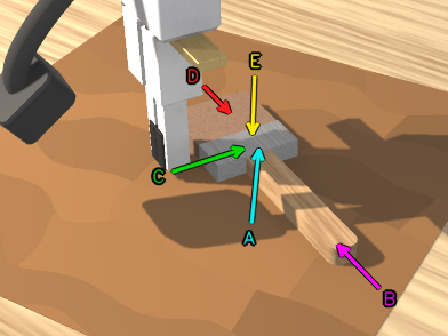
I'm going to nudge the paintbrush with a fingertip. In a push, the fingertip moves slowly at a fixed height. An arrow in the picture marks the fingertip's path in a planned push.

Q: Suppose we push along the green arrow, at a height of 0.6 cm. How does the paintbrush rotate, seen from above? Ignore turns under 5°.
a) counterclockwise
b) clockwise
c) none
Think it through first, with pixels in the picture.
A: The push goes from (173, 171) to (242, 149).
In the picture, it goes mostly right.
The center of mass is at (254, 156).
The push's line passes above the center of mass.
Pushing right, above the center of mass, turns it clockwise.
Answer: b
